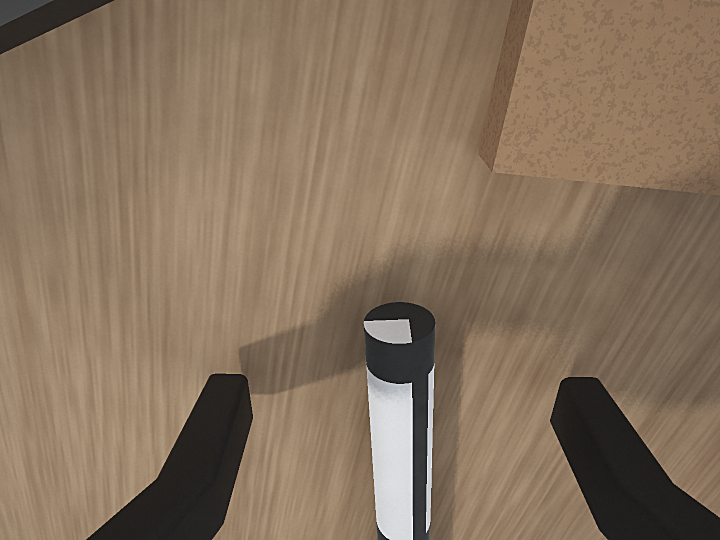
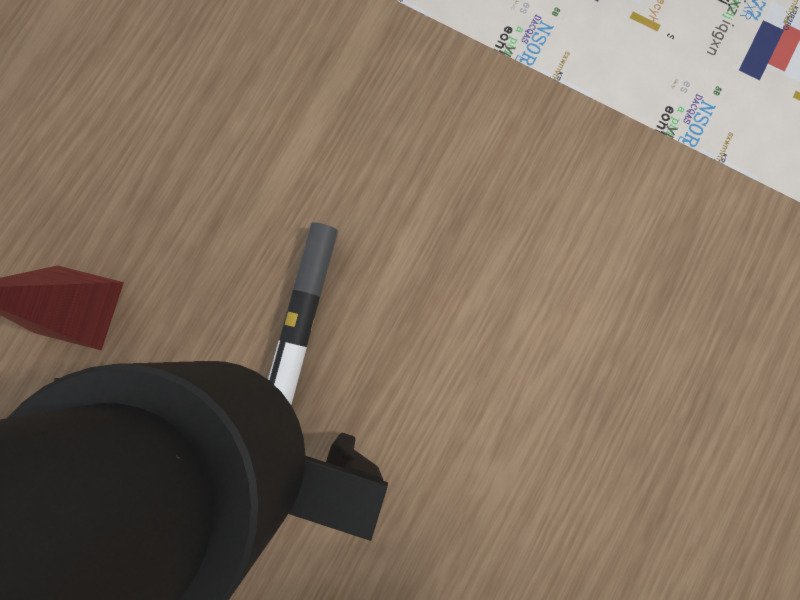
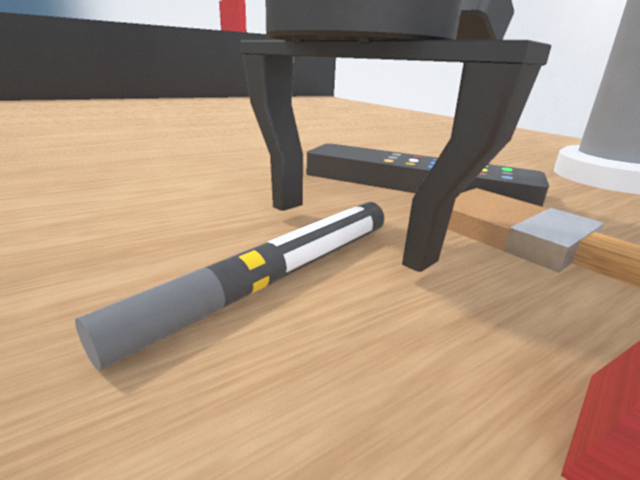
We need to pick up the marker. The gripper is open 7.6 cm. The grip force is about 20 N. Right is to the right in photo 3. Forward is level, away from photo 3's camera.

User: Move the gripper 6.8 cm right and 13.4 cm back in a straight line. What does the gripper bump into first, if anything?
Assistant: The marker
